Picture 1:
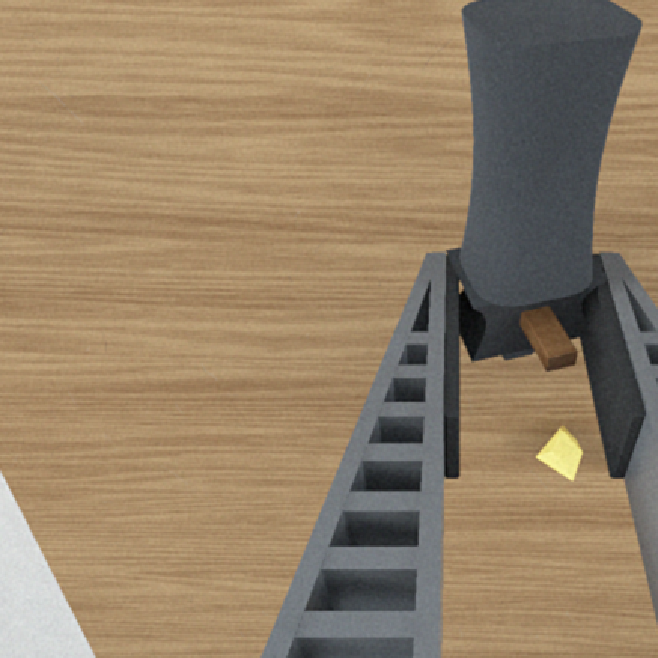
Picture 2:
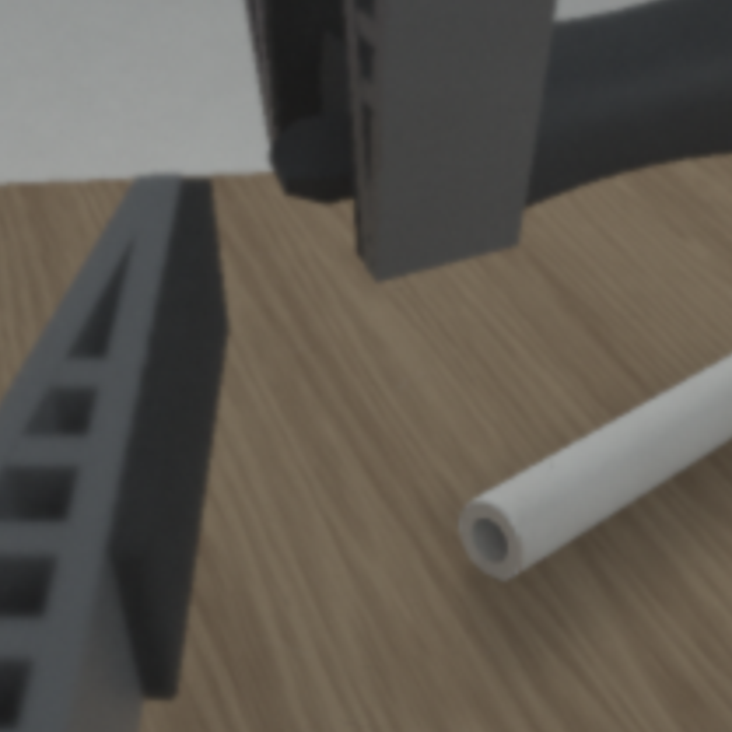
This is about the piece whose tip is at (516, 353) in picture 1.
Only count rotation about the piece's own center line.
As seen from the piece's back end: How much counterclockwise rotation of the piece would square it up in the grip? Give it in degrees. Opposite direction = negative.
-17

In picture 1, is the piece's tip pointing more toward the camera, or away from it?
away

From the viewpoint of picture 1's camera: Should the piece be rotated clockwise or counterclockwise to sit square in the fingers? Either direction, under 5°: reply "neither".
clockwise

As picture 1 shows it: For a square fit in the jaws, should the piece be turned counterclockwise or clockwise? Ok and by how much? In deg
clockwise, 17°
